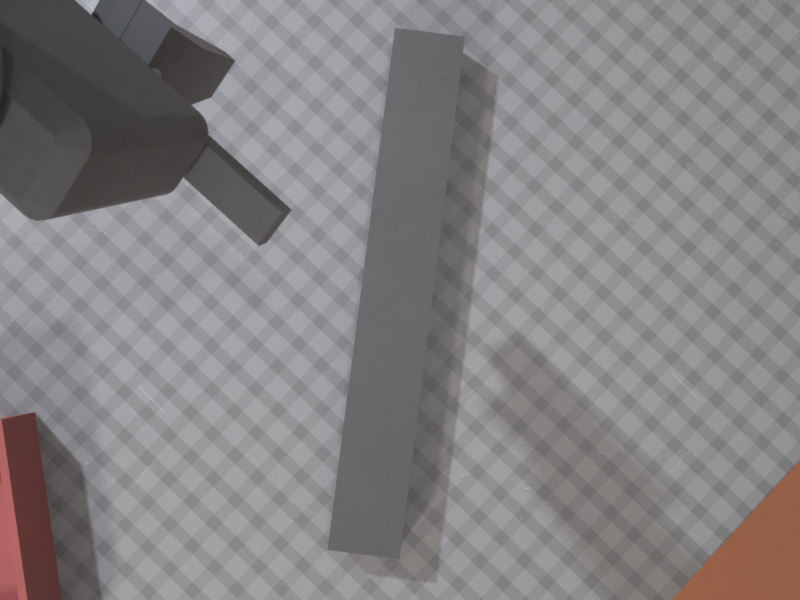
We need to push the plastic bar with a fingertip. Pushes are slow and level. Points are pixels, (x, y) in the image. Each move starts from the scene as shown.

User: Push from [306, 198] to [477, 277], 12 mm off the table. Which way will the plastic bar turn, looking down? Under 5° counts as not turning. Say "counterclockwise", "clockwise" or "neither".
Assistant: clockwise

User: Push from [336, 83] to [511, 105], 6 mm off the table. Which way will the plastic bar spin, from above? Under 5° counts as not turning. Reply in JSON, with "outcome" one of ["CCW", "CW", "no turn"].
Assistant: {"outcome": "CW"}
